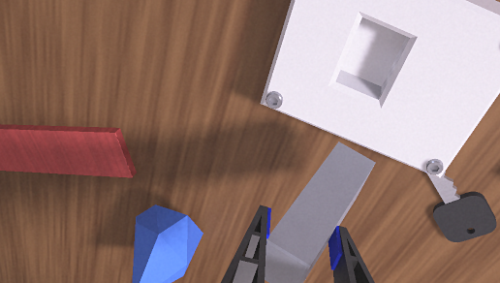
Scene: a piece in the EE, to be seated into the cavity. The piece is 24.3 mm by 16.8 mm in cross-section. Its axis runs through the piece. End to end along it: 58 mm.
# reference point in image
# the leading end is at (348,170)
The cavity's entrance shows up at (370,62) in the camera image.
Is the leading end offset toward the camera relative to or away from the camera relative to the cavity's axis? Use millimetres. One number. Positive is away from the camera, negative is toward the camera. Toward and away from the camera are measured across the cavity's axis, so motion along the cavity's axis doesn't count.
42
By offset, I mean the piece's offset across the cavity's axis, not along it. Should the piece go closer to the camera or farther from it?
Closer
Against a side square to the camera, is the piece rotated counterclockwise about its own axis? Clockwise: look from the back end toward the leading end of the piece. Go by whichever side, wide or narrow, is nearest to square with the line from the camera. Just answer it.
Yes
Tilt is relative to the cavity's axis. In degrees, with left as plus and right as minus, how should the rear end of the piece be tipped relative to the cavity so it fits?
-15°
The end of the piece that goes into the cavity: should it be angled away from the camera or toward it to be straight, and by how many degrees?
Away from the camera, 9°
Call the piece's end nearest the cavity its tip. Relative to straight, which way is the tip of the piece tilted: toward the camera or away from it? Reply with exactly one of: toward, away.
toward
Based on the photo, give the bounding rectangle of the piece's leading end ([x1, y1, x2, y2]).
[325, 142, 374, 196]
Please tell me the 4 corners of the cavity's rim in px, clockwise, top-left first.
(361,18), (409,39), (378,102), (334,83)
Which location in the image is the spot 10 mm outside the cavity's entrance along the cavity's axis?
(367,73)
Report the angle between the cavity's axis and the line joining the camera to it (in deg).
22°
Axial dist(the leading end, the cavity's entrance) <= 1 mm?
No
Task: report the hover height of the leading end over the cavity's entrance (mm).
10 mm
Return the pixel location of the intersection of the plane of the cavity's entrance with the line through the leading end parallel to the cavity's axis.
(351,157)
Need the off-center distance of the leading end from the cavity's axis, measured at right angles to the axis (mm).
42 mm
